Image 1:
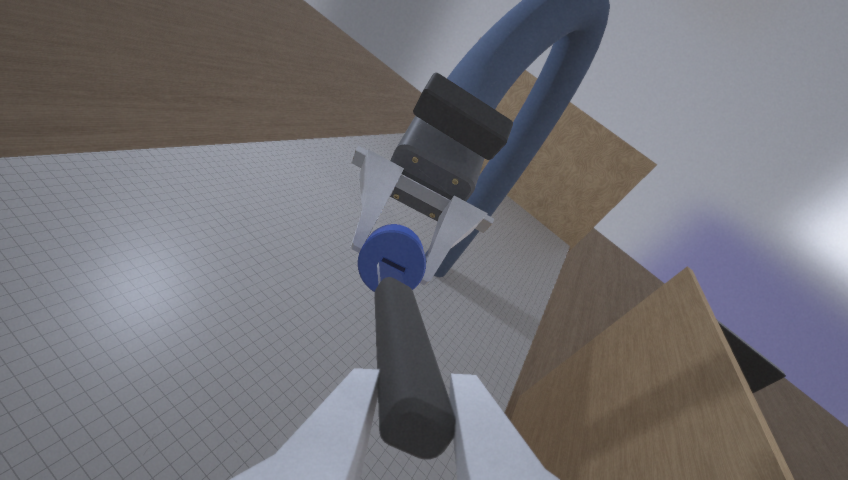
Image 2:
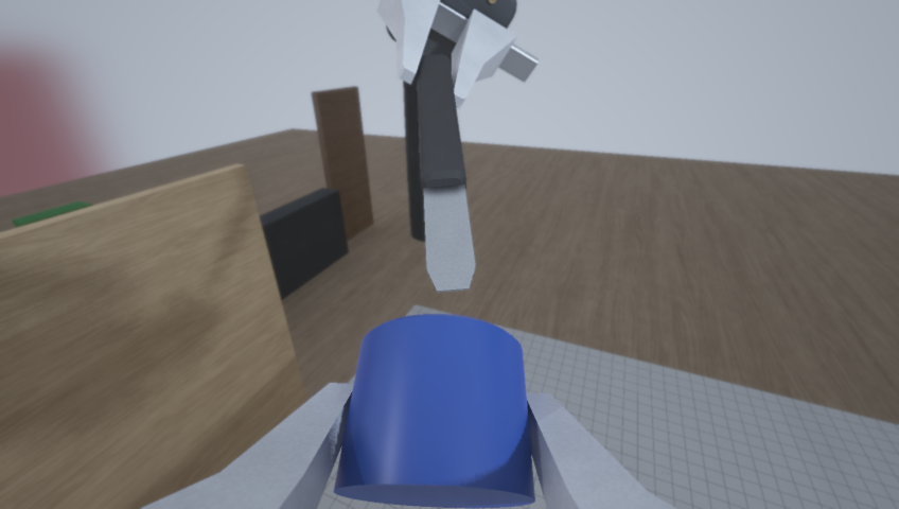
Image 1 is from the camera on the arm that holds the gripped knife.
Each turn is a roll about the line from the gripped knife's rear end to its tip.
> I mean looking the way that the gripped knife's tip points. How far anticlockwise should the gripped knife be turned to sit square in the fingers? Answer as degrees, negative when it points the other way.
29.4
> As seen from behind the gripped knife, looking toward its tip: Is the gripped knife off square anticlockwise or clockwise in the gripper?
Clockwise
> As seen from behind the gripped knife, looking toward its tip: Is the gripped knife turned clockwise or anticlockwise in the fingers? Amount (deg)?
Clockwise, 29.4 deg
